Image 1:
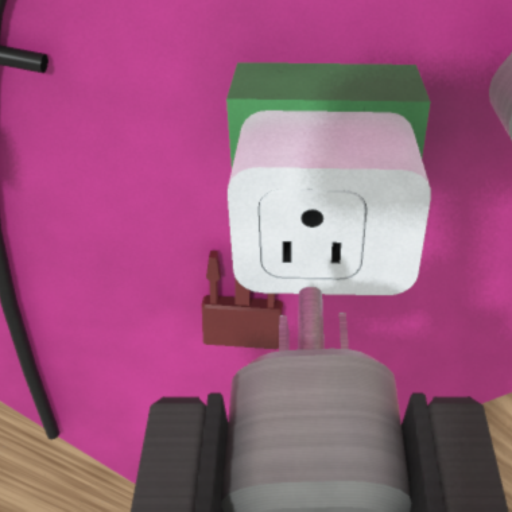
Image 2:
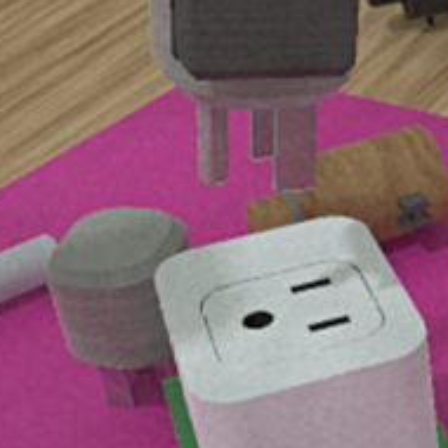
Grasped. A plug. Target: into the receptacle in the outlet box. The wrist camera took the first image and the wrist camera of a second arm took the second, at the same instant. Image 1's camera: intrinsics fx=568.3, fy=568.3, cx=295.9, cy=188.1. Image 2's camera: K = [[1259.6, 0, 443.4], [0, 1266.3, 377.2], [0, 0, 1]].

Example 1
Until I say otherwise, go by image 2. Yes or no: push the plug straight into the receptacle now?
No. Swing the plug's rear end 10.4 deg to the left and 3.0 deg toward the viewer, pivoting on its tip. Turn it 4.6 deg clockwise, as seen from its rear end. Move the plug 2.5 mm to the right. Then guide it straight in.
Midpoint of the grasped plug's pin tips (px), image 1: (312, 307)
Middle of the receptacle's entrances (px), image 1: (311, 237)
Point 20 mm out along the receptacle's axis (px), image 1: (311, 293)
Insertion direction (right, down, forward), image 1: [0.03, -0.56, 0.83]
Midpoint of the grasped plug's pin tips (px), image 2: (250, 176)
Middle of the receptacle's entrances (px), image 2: (291, 311)
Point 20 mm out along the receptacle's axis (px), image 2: (272, 209)
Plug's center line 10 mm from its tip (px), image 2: (250, 116)
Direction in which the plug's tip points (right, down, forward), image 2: [-0.09, 0.84, 0.54]
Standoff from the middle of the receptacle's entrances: 26.6 mm
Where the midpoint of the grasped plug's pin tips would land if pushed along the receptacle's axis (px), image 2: (276, 314)
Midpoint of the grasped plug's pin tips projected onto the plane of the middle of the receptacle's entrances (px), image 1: (312, 229)
